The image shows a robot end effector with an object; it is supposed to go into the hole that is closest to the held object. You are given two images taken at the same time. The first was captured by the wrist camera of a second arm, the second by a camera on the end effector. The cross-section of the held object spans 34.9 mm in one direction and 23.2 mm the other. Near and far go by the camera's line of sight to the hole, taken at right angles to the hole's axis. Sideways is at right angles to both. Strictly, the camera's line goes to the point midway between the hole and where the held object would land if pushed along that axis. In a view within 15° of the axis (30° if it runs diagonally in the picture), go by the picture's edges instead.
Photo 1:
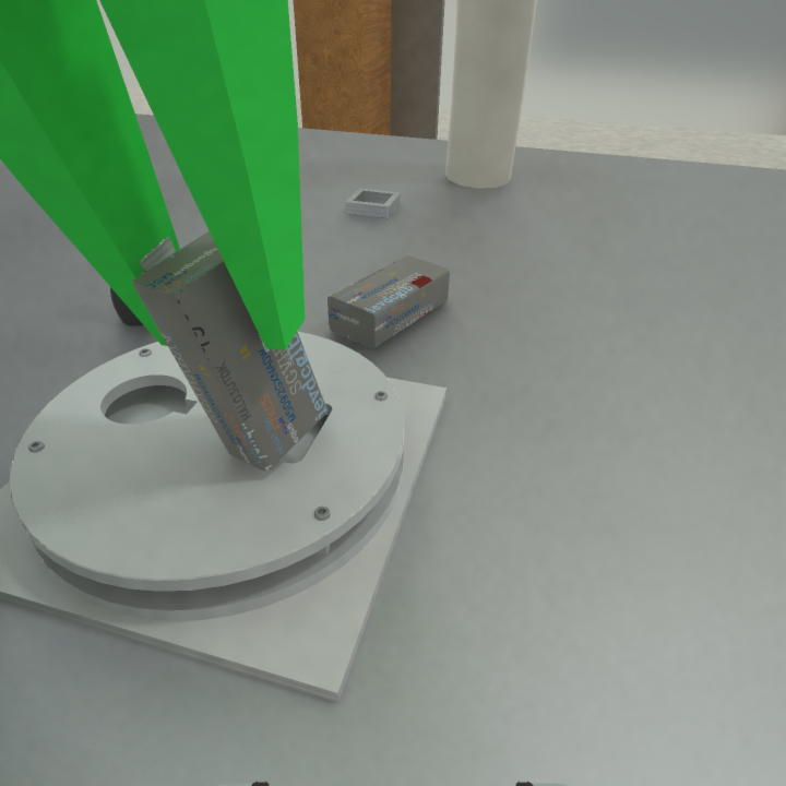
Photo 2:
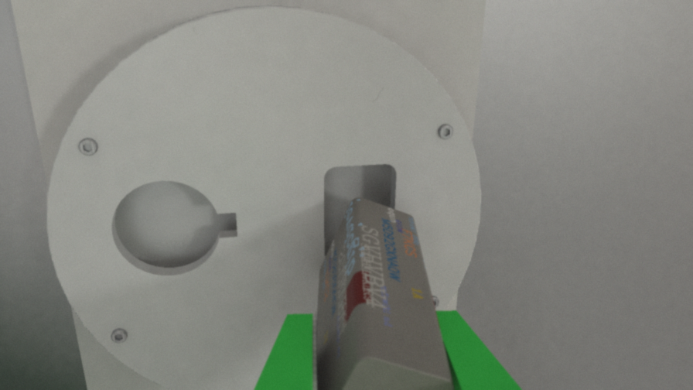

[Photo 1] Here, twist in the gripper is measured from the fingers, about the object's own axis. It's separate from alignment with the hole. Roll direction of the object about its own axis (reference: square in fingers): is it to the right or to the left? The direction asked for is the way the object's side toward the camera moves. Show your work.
Across its tip, its midline runs from [245, 462] to [309, 401]
Square in the fingers, that would run from [259, 466] to [296, 399]
So it's rolled about 21° to the left
=> left
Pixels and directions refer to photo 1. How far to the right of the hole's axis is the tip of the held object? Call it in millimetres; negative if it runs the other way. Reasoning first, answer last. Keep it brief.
Tip at [278, 430], hole at [288, 427]
Gap along the axis ≈ 5.9 mm
Pushed straight in, it lands at [280, 442]
Its miss has a component of 9.8 px to the left
Scale that way ≈ 2.64 px/mm
Offset = 9.8 / 2.64 = 3.7 mm
=> -3.7
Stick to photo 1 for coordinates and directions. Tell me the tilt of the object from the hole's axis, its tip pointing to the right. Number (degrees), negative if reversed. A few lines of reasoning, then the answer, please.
Tip at [278, 430]
50 mm back along its center line: [227, 320]
If it were straight, that would be at [262, 312]
The difference has a component of 36.4 px to the left
At about 3.2 px/mm, that's 36.4 / 3.2 = 11.4 mm
Its tail end leans asin(11.4 / 50) = 13° that way, so its tip points to the right
=> 13
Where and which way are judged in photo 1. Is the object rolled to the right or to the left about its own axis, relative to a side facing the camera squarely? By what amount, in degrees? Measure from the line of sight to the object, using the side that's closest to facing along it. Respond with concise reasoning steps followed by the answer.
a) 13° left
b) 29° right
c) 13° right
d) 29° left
Across its tip, its midline runs from [245, 462] to [309, 401]
Square to the camera, that would run from [234, 451] to [321, 411]
So it's rolled about 29° to the right
=> b
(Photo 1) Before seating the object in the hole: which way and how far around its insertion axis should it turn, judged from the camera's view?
counterclockwise 20°
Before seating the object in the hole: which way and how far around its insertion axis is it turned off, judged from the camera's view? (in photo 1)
clockwise 20°
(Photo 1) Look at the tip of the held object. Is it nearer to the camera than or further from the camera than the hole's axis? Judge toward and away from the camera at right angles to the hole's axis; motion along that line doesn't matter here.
nearer
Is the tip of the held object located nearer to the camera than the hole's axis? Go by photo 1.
yes
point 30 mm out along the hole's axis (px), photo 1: [280, 363]
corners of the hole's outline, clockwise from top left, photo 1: [278, 394], [335, 405], [299, 465], [236, 451]
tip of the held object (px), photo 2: [365, 246]
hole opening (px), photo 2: [359, 215]
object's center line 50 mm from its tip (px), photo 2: [373, 349]
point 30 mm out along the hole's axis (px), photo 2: [382, 254]
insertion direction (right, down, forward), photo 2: [-0.20, -0.35, 0.91]
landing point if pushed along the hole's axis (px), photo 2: [361, 239]
